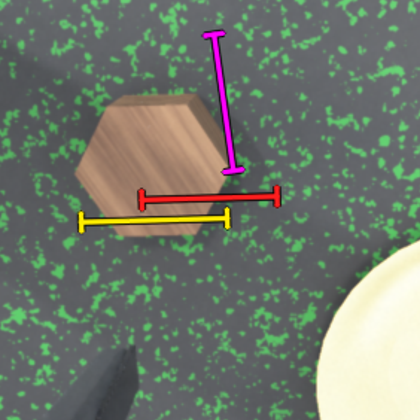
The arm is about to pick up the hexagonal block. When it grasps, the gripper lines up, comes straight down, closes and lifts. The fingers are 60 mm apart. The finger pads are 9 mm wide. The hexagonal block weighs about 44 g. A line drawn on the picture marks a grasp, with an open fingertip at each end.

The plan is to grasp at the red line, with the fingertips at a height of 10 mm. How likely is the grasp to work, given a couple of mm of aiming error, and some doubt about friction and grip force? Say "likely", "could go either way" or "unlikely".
unlikely
